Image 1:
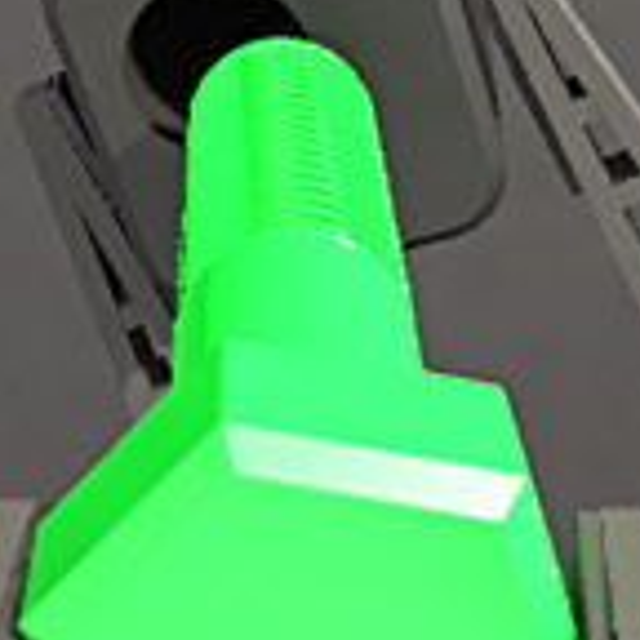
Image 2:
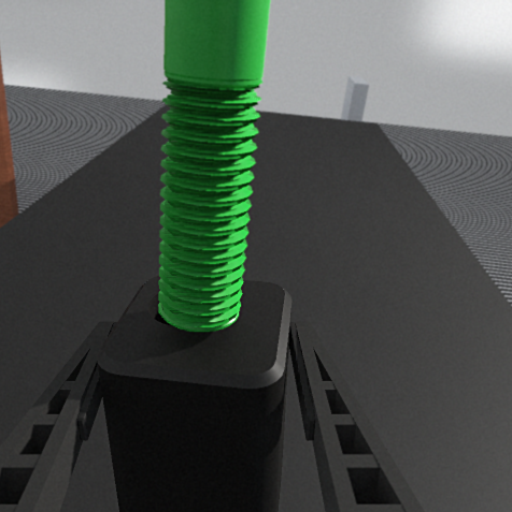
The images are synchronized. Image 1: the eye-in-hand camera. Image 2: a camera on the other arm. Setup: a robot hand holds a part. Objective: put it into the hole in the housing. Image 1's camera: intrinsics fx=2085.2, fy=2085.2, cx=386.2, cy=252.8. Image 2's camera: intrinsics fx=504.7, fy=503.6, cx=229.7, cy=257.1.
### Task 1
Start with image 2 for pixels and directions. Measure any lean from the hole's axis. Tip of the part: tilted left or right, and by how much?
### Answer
Left by 5°

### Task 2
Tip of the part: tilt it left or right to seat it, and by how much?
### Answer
Right by 5°

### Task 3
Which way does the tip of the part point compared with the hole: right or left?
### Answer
Left

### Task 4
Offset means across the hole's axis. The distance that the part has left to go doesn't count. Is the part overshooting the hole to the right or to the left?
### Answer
right

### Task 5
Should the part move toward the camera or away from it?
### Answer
away
